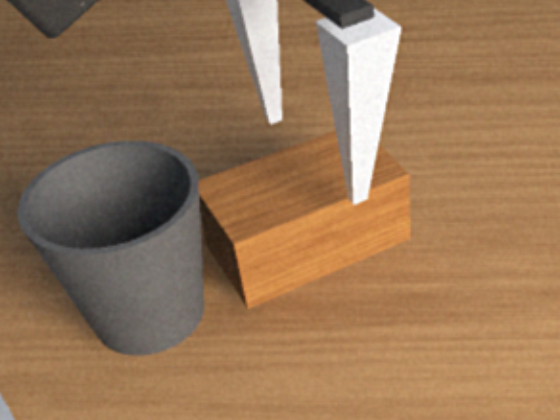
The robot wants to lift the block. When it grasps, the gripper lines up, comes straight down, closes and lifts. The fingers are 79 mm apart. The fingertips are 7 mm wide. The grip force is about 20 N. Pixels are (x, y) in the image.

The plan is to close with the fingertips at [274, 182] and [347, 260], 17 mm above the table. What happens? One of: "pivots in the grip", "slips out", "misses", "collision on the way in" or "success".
success
